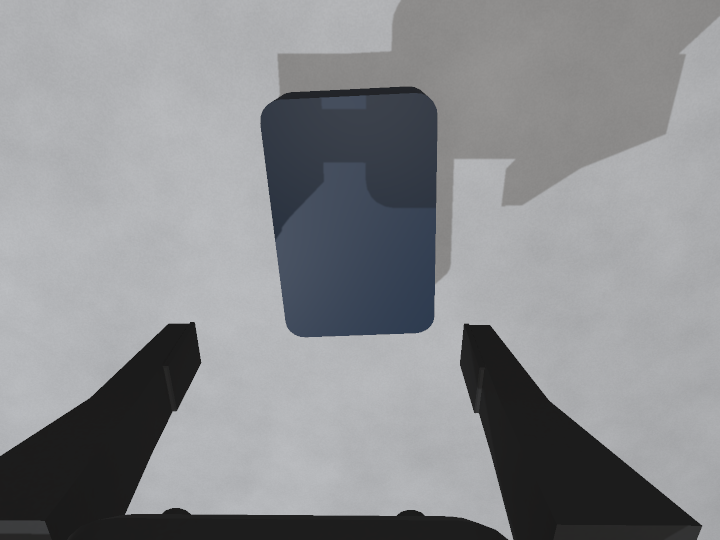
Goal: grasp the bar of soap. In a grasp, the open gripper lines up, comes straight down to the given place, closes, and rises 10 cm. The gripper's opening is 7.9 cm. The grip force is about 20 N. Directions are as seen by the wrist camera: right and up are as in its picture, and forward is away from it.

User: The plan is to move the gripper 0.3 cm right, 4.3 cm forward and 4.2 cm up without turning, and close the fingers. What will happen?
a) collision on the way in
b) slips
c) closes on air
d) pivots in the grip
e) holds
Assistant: e
